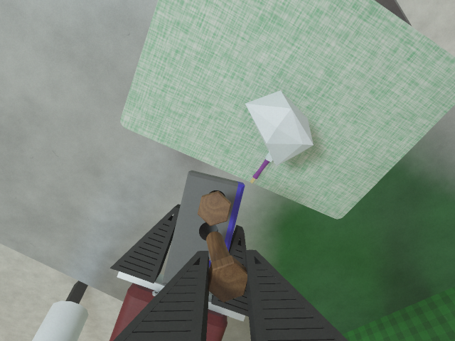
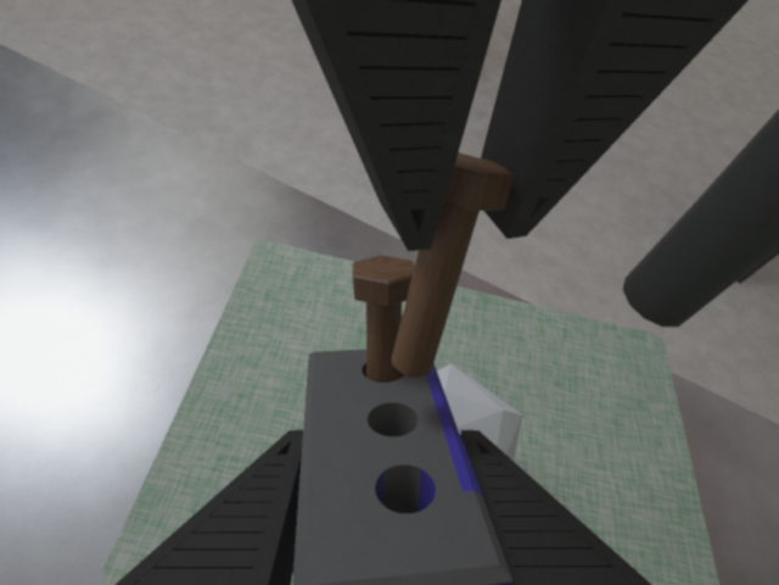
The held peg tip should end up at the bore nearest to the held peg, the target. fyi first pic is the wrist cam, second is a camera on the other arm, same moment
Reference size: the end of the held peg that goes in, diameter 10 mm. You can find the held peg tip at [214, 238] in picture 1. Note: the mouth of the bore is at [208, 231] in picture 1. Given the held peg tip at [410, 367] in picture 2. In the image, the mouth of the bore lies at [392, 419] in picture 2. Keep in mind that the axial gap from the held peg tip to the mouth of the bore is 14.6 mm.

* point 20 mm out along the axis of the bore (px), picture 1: [206, 240]
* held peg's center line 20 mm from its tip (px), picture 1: [218, 252]
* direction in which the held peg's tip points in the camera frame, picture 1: [-0.17, -0.14, 0.97]
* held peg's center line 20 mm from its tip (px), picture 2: [430, 295]
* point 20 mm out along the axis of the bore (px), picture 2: [393, 351]
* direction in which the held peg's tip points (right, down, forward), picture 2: [-0.20, 0.87, 0.45]
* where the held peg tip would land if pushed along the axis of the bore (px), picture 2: [408, 415]
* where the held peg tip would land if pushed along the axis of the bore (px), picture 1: [215, 231]

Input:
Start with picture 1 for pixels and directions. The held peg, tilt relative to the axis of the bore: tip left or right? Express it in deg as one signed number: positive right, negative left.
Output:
-10

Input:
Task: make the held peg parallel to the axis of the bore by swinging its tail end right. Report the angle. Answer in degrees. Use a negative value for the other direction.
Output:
-10

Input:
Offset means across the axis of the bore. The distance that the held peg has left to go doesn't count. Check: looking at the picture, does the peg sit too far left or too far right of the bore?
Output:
Too far right

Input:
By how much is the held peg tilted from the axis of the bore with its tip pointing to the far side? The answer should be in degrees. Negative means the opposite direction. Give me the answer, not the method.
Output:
-4

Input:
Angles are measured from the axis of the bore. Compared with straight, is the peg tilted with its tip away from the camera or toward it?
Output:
It's tilted with its tip toward the camera.

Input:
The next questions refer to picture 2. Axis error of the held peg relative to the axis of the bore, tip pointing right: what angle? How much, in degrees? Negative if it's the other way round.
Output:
-11

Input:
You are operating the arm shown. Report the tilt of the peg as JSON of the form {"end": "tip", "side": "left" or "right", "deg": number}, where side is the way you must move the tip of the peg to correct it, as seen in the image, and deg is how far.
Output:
{"end": "tip", "side": "right", "deg": 11}
